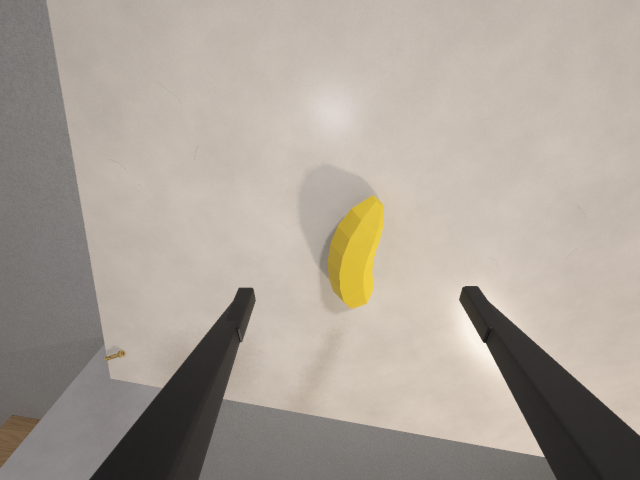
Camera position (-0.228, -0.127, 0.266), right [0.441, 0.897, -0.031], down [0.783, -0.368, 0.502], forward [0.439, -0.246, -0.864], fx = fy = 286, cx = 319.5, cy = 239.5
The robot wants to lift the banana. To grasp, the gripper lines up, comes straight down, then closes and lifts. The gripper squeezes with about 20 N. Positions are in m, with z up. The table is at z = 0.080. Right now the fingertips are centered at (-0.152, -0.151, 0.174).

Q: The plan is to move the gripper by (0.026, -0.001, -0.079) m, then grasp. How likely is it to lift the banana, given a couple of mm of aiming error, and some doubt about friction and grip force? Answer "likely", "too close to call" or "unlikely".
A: too close to call
